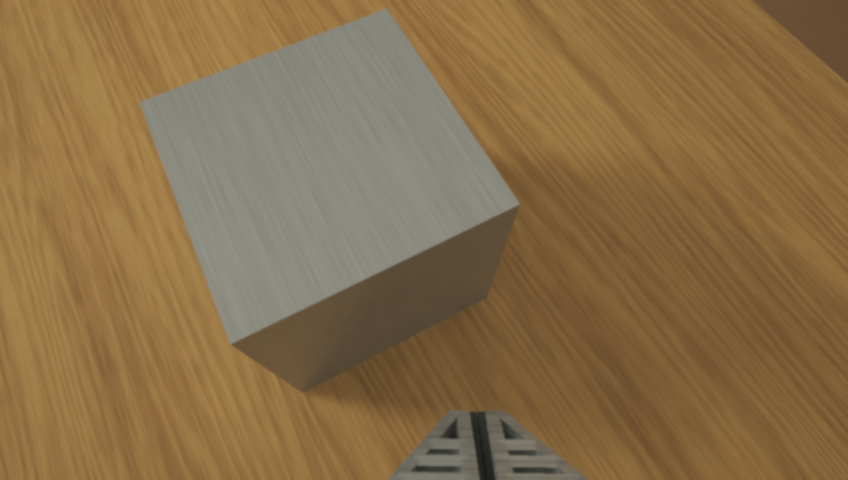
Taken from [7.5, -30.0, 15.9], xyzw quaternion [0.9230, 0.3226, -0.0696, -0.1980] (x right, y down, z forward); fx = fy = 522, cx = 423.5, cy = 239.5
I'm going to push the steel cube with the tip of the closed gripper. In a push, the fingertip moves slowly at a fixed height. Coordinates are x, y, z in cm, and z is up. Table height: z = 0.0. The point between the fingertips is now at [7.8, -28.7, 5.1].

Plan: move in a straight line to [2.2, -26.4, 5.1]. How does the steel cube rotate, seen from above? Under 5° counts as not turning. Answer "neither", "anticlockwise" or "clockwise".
neither

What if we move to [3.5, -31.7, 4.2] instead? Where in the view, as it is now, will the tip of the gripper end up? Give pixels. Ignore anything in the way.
[228, 417]

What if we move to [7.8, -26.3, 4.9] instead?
[543, 334]

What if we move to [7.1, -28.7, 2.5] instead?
[443, 419]

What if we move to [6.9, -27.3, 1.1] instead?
[468, 376]
